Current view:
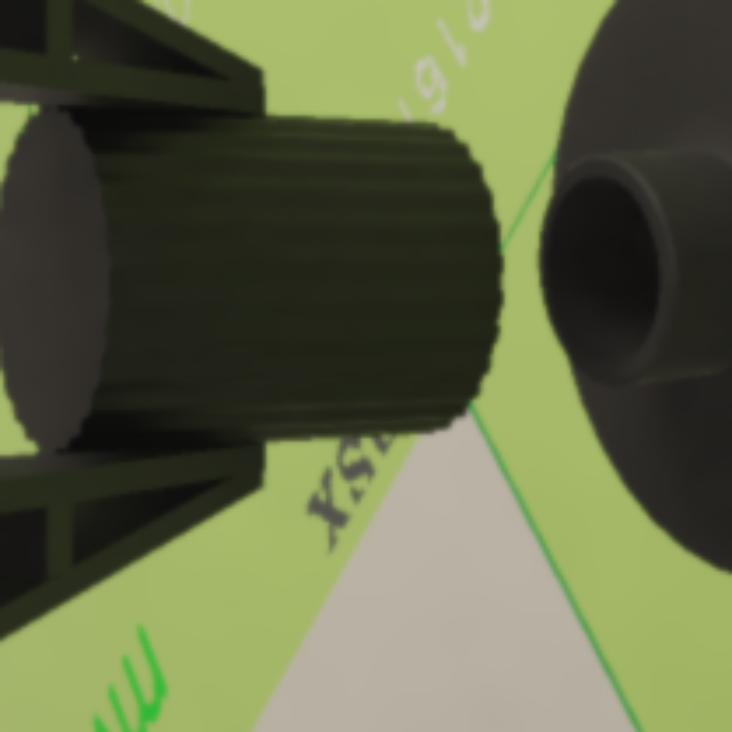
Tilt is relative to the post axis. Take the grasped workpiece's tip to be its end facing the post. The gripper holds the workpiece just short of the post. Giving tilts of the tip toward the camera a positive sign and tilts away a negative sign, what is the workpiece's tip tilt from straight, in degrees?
+2°

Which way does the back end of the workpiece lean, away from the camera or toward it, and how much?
Away from the camera, 2 degrees.

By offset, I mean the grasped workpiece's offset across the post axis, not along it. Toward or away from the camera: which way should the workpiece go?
Toward the camera

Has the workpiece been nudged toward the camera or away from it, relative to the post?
Away from it

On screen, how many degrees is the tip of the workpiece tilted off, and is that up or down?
4°, down

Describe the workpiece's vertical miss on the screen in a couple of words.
Too far up

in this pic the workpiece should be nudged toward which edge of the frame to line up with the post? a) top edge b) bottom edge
b
